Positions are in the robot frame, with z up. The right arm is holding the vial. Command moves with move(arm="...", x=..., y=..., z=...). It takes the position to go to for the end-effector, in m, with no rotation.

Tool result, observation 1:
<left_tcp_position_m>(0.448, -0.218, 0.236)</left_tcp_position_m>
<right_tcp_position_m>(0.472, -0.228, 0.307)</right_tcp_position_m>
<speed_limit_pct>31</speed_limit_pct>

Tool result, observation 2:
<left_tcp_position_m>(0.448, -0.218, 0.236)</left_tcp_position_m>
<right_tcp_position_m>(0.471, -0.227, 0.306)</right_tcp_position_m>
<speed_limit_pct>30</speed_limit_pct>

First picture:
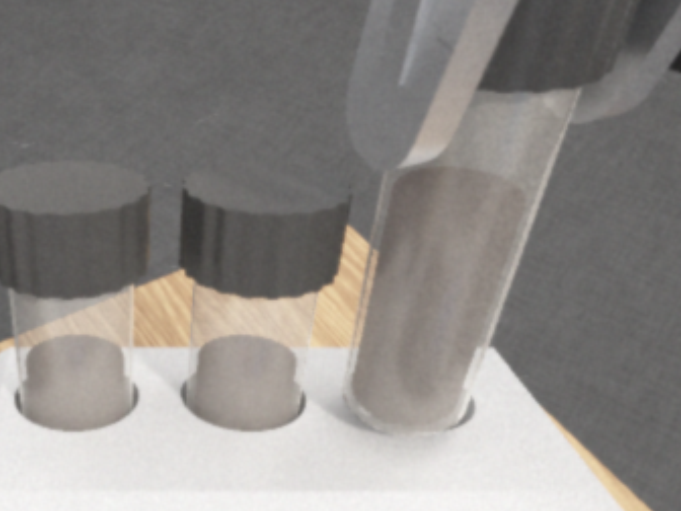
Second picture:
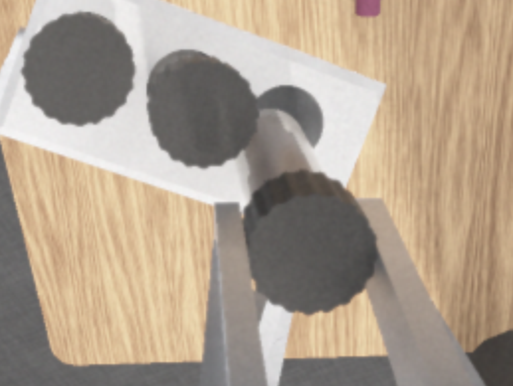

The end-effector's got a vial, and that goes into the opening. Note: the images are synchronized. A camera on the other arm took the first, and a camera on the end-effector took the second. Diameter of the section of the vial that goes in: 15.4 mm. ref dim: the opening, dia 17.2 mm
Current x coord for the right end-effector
0.471 m
